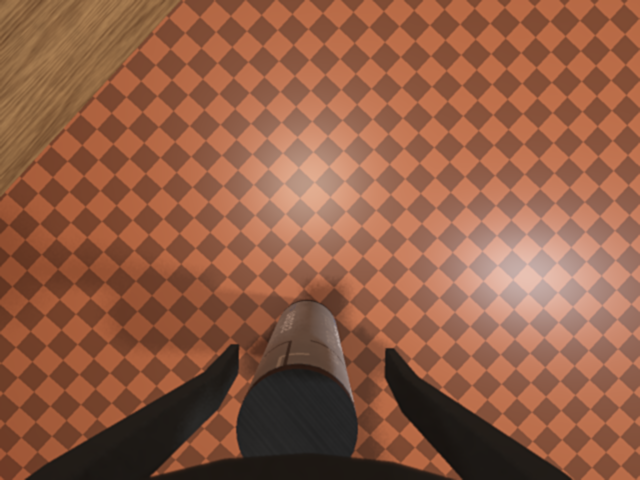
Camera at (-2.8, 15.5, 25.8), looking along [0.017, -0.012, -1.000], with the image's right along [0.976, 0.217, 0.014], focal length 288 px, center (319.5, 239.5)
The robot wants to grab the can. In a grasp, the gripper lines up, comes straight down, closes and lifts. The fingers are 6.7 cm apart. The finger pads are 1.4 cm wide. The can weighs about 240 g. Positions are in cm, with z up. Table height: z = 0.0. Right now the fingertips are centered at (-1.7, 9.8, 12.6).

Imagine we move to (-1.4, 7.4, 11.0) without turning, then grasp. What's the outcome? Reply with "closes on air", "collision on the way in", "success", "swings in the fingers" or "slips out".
success

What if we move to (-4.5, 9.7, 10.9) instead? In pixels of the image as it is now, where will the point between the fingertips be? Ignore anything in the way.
(259, 338)

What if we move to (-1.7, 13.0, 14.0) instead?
(328, 301)

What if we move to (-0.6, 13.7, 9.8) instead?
(347, 276)

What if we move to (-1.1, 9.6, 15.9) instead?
(326, 413)
